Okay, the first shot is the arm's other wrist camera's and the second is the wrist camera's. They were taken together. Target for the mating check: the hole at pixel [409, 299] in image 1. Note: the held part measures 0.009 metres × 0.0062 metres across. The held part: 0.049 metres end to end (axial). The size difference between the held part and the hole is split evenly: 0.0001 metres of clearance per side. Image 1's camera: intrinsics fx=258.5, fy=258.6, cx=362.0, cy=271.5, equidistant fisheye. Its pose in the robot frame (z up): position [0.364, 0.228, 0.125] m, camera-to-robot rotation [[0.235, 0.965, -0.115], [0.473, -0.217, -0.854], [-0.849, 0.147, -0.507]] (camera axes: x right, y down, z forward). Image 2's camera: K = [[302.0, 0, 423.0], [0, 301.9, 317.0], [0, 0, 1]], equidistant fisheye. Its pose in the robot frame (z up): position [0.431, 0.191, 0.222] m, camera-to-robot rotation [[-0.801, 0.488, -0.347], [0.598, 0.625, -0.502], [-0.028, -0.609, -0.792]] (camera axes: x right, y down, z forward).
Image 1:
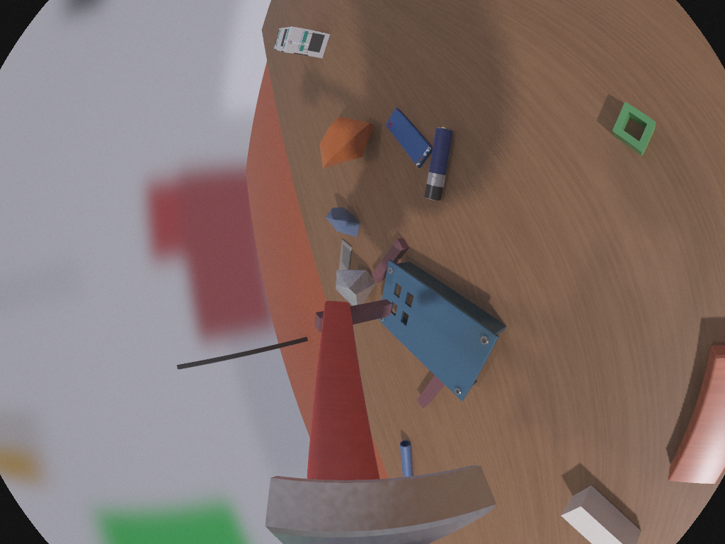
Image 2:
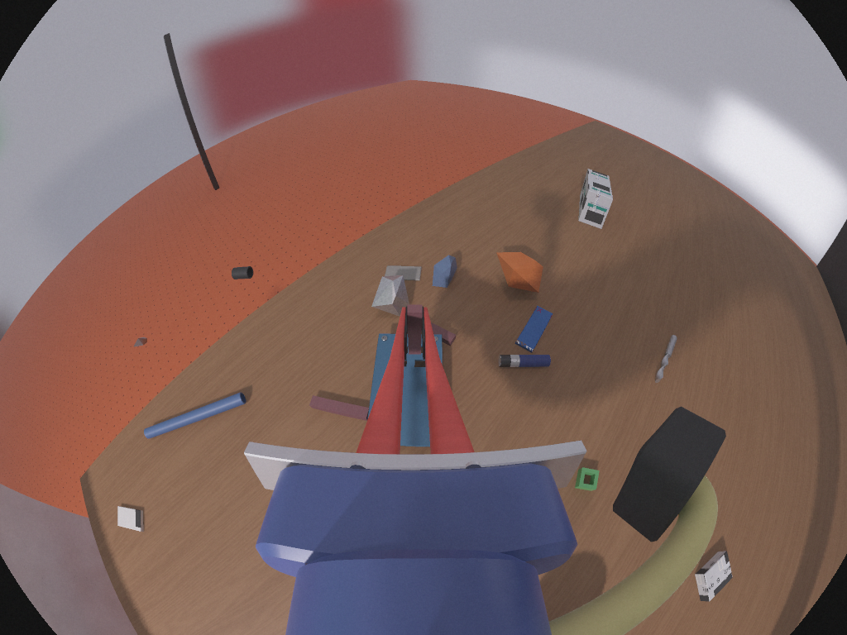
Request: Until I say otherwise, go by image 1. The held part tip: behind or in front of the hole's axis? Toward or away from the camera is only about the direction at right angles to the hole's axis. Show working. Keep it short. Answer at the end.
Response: Image 1: tip at [388, 307], hole at [409, 299]
Image 2: tip at [414, 350], hole at [420, 363]
Let g be the gap along the axis, d the offset away from image 1's camera, and s the offset downward in image 1
s ≈ 1.2 mm
In image 1 it looks 14.1 mm out along the axis: 0.77 g + 0.63 d = 14.1
In image 2 it looks -3.7 mm across the axis (right is positive): -0.58 d - 0.82 s = -3.7
Solving: g = 14.5 mm, d = 4.7 mm
Final answer: behind
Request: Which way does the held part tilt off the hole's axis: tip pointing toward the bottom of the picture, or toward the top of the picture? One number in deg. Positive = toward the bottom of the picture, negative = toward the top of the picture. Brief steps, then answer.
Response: Tip at [388, 307]
30 mm back along its center line: [346, 316]
If it were straight, that would be at [346, 318]
The difference has a component of 2.3 px toward the top of the picture
At about 1.72 px/mm, that's 2.3 / 1.72 = 1.3 mm
Its rear end leans asin(1.3 / 30) = 2° that way, so its tip points toward the bottom of the picture
Final answer: +2
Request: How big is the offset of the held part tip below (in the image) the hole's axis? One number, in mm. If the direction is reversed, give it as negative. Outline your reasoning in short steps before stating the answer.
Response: Tip at [388, 307], hole at [409, 299]
Gap along the axis ≈ 14.5 mm
Pushed straight in, it lands at [405, 302]
Its miss has a component of 1.9 px toward the bottom of the picture
Scale that way ≈ 1.51 px/mm
Offset = 1.9 / 1.51 = 1.3 mm
Final answer: +1.3
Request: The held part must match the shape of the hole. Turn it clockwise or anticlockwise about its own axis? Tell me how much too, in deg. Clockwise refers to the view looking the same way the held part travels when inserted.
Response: clockwise, 3°
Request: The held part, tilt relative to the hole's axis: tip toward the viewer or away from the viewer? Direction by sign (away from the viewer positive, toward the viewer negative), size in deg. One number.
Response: +2
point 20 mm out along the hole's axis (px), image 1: [384, 306]
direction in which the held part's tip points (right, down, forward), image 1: [0.85, -0.10, 0.52]
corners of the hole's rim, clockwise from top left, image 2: [414, 359], [426, 359], [426, 367], [414, 367]
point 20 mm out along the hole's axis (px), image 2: [419, 350]
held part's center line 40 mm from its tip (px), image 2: [414, 317]
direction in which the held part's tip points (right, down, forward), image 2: [-0.02, 0.61, 0.79]
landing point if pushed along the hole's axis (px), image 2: [415, 360]
